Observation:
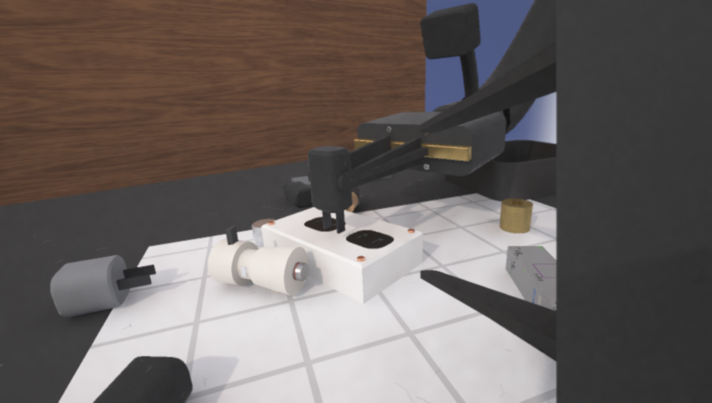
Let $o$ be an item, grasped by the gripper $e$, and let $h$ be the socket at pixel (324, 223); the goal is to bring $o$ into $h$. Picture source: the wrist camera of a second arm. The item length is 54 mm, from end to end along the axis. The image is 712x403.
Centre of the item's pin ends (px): (334, 230)
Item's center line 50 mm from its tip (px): (328, 154)
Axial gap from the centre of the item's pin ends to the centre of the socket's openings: 3.9 mm
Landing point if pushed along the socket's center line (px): (334, 235)
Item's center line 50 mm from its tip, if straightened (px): (328, 154)

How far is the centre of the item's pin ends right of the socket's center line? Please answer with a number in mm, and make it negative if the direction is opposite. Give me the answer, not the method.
6.2

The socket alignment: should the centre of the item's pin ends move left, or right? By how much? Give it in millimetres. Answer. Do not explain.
Left, 6.2 mm

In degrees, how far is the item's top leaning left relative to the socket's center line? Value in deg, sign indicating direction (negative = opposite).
0.0

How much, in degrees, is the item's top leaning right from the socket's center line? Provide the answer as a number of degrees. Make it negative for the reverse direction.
0.0

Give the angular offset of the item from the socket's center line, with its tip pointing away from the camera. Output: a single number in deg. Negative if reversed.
0.0

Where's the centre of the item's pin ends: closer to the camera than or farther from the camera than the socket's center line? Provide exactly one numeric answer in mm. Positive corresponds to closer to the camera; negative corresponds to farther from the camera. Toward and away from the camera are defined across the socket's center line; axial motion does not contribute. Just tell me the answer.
23.2

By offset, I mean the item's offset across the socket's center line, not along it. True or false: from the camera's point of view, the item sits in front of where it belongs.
True

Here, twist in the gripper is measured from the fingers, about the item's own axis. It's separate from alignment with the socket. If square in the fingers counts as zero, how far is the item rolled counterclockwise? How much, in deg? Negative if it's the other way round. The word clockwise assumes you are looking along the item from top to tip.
0.0
